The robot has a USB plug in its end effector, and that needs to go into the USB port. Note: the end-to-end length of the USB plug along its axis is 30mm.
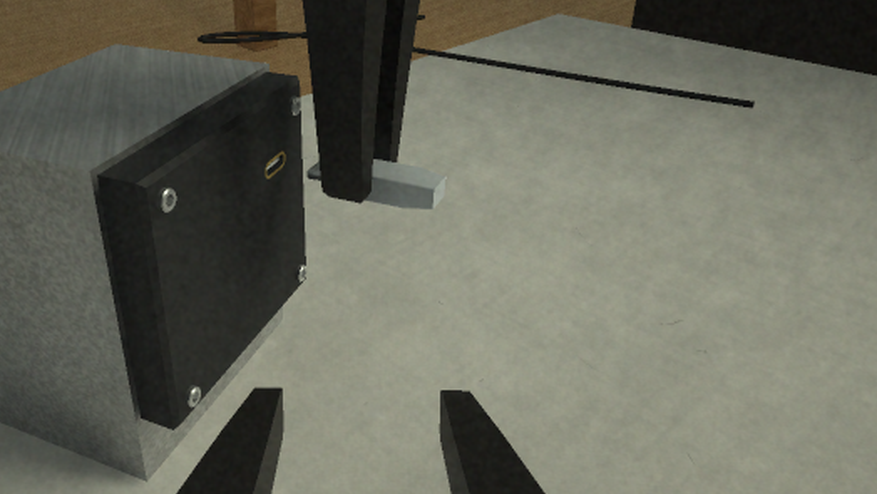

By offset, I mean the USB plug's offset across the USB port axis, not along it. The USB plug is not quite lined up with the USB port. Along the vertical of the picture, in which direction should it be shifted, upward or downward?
Downward
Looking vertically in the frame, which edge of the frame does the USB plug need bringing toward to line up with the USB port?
The bottom edge
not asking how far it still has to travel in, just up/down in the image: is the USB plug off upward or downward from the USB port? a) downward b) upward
b
